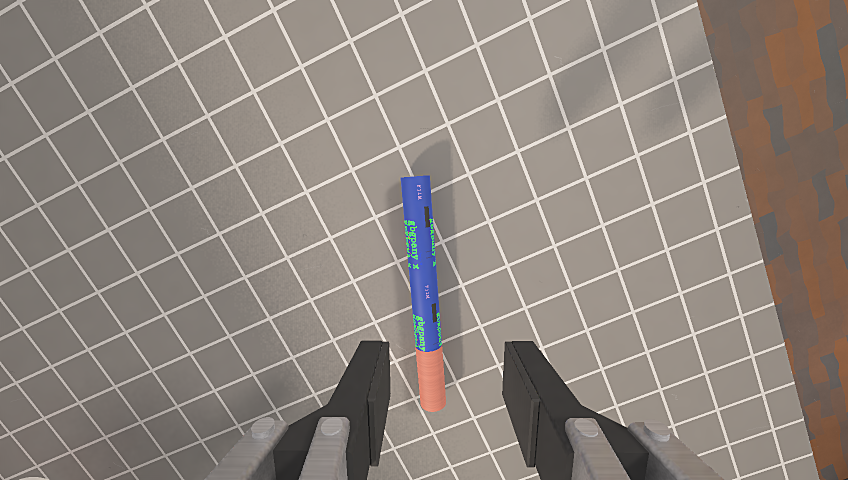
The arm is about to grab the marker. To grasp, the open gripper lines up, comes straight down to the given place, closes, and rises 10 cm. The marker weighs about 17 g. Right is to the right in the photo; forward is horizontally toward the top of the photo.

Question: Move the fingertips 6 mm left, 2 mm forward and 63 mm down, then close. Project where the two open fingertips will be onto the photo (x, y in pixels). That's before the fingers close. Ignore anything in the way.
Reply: [393, 295] and [465, 295]

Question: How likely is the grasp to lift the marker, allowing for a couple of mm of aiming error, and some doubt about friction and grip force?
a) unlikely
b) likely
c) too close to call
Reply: a
